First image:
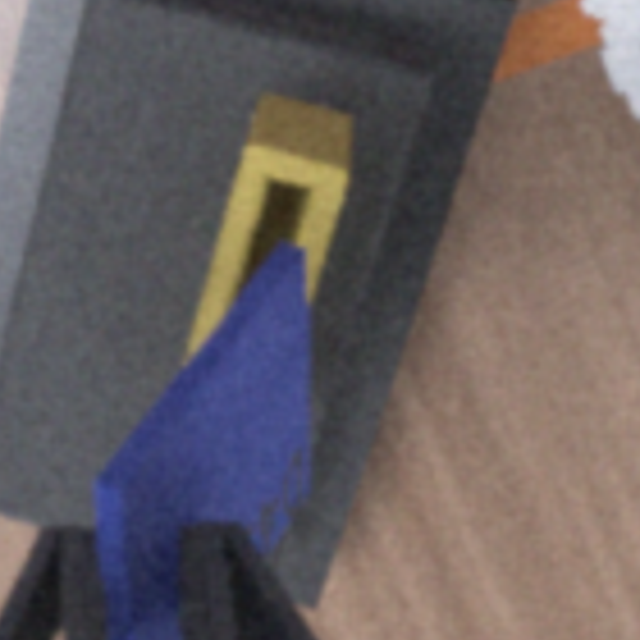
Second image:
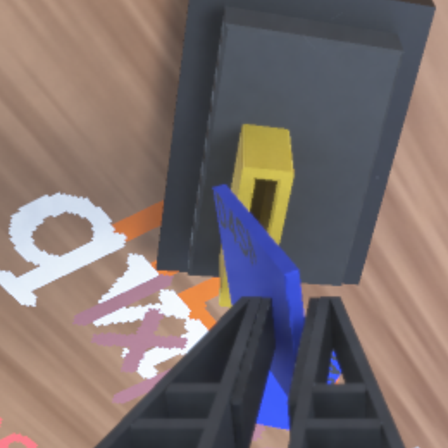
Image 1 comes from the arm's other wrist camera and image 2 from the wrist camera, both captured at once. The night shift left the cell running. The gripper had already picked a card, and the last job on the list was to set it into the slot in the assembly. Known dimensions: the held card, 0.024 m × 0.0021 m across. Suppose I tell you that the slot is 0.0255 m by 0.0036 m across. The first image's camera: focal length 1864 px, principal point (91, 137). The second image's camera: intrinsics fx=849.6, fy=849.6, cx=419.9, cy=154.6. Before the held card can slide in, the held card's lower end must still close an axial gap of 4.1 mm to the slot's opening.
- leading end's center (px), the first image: (296, 369)
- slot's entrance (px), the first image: (249, 322)
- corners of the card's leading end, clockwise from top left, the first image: (282, 241), (307, 246), (309, 489), (286, 482)
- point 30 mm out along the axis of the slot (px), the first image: (213, 506)
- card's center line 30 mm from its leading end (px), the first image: (129, 607)
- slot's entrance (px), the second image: (254, 242)
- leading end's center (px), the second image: (228, 250)
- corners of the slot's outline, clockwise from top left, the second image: (255, 180), (277, 182), (254, 298), (233, 297)
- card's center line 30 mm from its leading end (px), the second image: (295, 341)
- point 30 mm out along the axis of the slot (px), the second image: (259, 372)
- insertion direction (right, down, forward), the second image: [-0.18, -0.54, 0.82]
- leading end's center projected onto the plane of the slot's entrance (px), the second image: (229, 235)
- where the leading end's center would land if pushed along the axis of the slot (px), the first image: (299, 348)
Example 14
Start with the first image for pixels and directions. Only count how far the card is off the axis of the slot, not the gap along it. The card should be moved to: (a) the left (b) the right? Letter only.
a
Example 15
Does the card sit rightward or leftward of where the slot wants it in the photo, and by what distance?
Rightward, 4 mm
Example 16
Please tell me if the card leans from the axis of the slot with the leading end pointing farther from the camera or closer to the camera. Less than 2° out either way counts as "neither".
closer
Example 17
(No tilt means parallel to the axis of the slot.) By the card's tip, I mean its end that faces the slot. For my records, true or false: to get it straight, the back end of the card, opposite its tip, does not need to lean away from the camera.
True
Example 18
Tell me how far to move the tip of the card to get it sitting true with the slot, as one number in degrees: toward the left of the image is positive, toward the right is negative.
17°
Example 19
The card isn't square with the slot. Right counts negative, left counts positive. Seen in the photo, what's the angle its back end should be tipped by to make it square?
-17°
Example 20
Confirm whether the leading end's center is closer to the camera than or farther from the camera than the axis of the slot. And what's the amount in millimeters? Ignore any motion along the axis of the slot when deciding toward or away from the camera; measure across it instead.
farther, 2 mm
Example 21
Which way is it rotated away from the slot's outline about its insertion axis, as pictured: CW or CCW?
CCW
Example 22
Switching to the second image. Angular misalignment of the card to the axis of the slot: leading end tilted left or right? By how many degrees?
left, 18°
